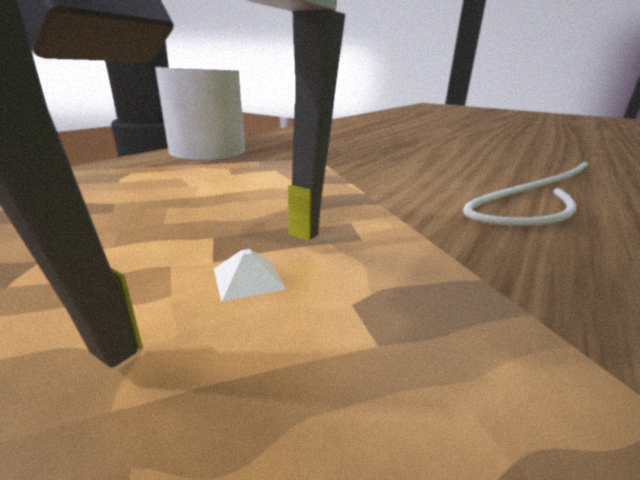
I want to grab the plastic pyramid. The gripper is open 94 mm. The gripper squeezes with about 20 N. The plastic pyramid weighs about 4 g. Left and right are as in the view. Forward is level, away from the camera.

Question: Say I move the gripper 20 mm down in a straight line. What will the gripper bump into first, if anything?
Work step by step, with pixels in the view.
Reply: Path of the gripper's tip: [234, 276] to [238, 314]
Height above the table: 9 mm to -11 mm
After 10 mm, a finger hits the table at [289, 249].
Answer: The table
